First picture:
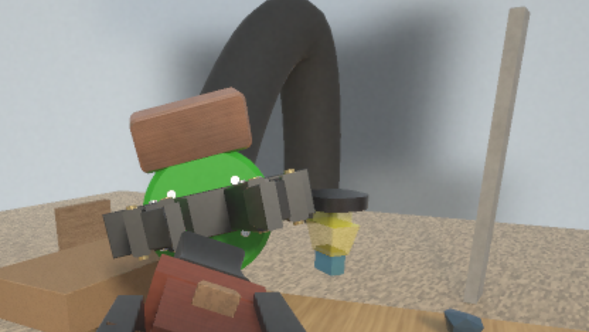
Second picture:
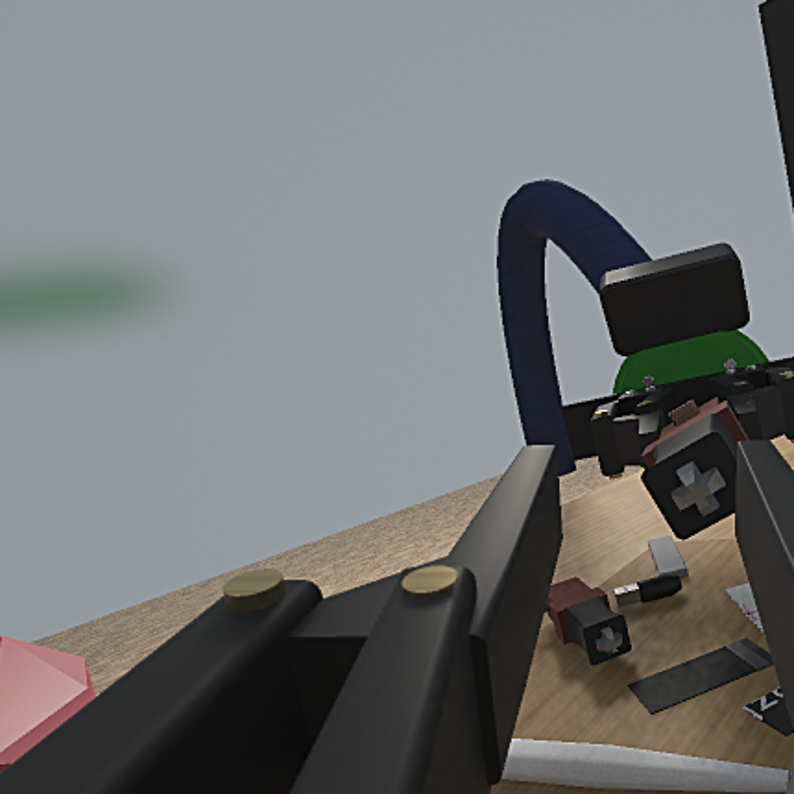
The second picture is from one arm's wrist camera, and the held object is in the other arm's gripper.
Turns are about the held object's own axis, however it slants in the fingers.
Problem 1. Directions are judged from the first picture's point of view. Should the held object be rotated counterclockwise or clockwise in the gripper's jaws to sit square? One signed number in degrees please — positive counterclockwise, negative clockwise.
19.1
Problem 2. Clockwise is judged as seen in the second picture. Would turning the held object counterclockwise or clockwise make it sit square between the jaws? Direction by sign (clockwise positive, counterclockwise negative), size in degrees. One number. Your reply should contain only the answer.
19.1
